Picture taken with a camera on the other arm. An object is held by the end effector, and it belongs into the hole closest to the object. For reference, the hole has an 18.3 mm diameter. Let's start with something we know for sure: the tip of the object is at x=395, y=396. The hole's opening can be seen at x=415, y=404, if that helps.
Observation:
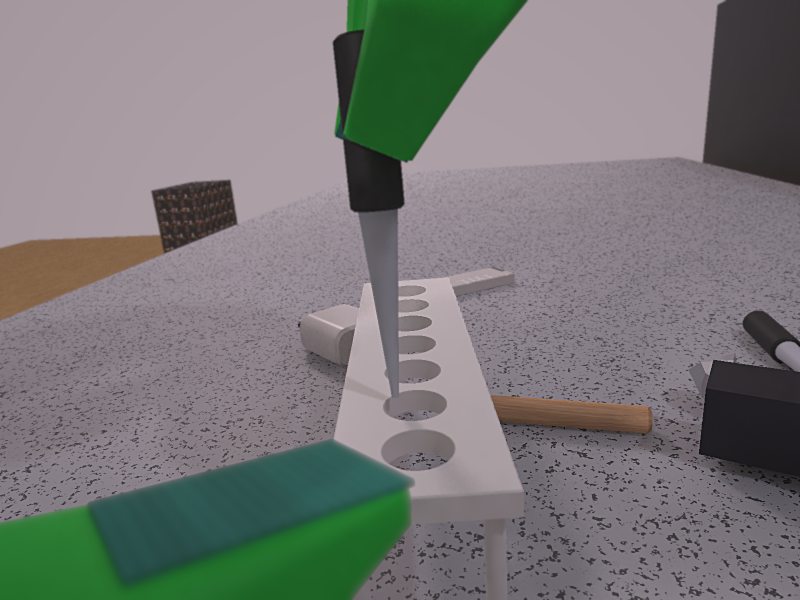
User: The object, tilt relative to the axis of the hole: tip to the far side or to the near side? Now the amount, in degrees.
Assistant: 5° to the near side

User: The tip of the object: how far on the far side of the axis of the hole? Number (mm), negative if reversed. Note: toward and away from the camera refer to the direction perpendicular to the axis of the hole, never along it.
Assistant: 2

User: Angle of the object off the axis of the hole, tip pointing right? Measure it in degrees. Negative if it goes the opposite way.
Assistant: 1

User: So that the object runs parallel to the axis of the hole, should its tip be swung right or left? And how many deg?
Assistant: 1° left
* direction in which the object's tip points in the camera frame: [0.09, 0.97, 0.23]
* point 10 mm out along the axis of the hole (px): x=412, y=372
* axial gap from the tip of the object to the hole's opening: 2 mm
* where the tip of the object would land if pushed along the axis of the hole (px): x=395, y=402
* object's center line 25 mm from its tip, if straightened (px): x=388, y=314
